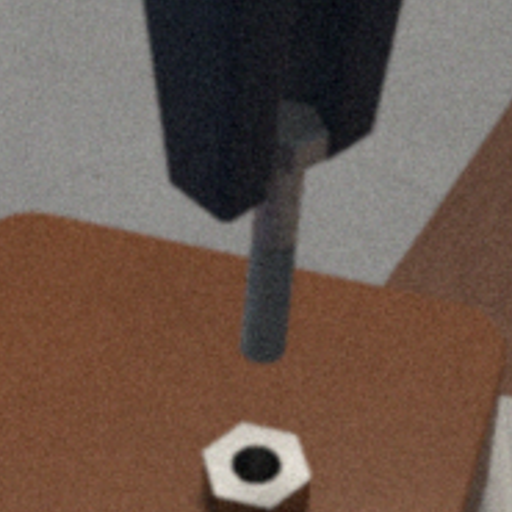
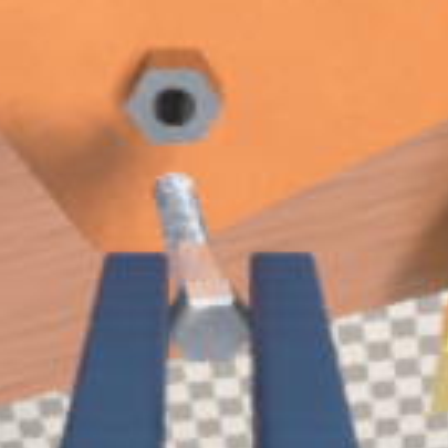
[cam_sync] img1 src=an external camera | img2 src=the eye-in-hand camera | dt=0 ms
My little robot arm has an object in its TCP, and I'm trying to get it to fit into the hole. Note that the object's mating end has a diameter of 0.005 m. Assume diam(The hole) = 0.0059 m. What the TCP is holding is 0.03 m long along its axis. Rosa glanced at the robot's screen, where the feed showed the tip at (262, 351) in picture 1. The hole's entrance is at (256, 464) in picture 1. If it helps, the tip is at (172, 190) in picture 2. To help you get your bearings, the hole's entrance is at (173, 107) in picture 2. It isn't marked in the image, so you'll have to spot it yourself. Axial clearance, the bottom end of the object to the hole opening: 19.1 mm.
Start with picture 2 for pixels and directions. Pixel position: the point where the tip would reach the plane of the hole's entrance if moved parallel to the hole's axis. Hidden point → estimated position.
(175, 107)
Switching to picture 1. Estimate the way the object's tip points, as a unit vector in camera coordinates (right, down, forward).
[-0.06, 0.82, 0.57]
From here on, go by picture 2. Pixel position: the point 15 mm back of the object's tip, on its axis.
(190, 256)
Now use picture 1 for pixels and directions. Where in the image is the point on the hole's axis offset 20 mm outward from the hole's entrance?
(260, 346)
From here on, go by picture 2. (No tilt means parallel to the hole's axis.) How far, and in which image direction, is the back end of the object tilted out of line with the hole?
8.6° to the right
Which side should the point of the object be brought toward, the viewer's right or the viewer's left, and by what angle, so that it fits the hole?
The viewer's right, 8.6°
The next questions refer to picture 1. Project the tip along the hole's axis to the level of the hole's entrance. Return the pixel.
(258, 463)
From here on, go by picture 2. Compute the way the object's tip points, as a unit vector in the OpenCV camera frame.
[-0.15, -0.51, 0.85]
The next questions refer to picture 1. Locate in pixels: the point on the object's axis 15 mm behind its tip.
(274, 238)
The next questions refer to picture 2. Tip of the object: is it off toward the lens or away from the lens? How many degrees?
Away from the lens, 5.0°
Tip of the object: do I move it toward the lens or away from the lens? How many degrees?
Toward the lens, 5.0°
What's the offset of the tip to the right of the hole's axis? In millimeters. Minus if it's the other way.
0
